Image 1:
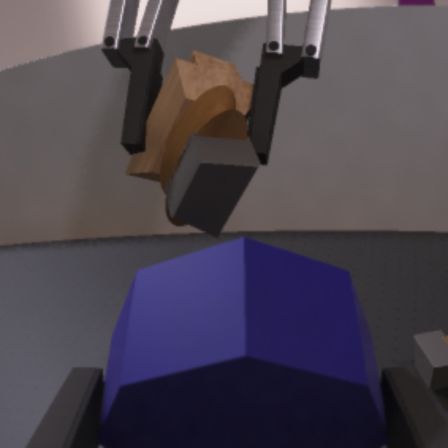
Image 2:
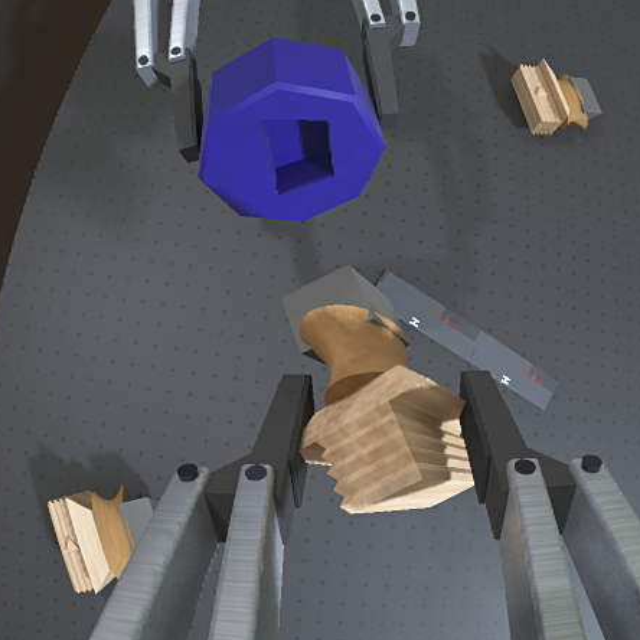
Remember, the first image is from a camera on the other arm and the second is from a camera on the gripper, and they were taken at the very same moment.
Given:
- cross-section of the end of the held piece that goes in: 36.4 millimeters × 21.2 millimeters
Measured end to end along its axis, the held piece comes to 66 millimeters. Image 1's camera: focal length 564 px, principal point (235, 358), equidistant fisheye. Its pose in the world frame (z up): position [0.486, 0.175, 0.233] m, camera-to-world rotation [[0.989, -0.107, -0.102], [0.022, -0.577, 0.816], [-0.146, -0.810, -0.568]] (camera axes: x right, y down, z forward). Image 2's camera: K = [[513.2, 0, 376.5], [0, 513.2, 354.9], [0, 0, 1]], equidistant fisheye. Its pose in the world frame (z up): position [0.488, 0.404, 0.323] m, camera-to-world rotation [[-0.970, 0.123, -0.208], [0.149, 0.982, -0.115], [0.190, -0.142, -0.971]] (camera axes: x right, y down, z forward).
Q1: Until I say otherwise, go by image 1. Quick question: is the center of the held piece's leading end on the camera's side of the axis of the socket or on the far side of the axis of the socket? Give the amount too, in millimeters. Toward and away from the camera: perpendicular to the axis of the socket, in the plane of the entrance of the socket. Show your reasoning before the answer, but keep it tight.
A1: Image 1: tip at (212, 197), socket at (228, 322)
Image 2: tip at (340, 297), socket at (300, 154)
Let g be the gap along the axis, d the offset away from image 1's camera, and s the offset to the right in image 1
s ≈ -6.0 mm
In image 1 it looks 44.6 mm out along the axis: 0.77 g - 0.63 d - 0.02 s = 44.6
In image 2 it looks 45.0 mm out along the axis: 0.65 g + 0.75 d + 0.05 s = 45.0
Solving: g = 62.7 mm, d = 6.0 mm
Answer: 6.0 mm to the far side
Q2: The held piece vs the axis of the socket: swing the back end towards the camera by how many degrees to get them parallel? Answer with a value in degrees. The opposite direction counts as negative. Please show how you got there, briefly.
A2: Tip at (212, 197)
50 mm back along its center line: (191, 128)
If it were straight, that would be at (215, 126)
The difference has a component of 0.9 px away from the camera
At about 1.98 px/mm, that's 0.9 / 1.98 = 0.5 mm
Its back end leans asin(0.5 / 50) = 1° that way, so its tip points towards the camera
Answer: 1
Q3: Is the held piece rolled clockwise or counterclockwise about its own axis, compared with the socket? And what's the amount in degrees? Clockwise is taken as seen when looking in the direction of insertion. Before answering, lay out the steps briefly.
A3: Across its tip, its midline runs from (186, 191) to (237, 203)
Matched to the socket, that would run from (184, 201) to (239, 194)
So it's rolled about 26° counterclockwise
Answer: 26 degrees counterclockwise
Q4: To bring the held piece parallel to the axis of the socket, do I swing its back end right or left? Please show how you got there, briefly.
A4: Tip at (212, 197)
50 mm back along its center line: (191, 128)
If it were straight, that would be at (215, 126)
The difference has a component of 23.9 px left
At about 2.37 px/mm, that's 23.9 / 2.37 = 10.1 mm
Its back end leans asin(10.1 / 50) = 12° that way, so its tip points right
Answer: right
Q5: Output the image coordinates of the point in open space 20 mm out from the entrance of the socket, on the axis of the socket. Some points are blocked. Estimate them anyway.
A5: (228, 270)
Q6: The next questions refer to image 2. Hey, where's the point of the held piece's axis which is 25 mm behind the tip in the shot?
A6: (370, 366)
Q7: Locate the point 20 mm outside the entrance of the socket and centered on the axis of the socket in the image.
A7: (305, 191)
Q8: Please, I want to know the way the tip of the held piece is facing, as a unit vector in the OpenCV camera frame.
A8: [-0.37, -0.83, 0.41]
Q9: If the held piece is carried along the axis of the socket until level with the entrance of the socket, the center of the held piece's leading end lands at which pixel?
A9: (318, 163)
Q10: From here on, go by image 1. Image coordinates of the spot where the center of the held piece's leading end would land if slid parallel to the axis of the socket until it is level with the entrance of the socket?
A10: (206, 335)
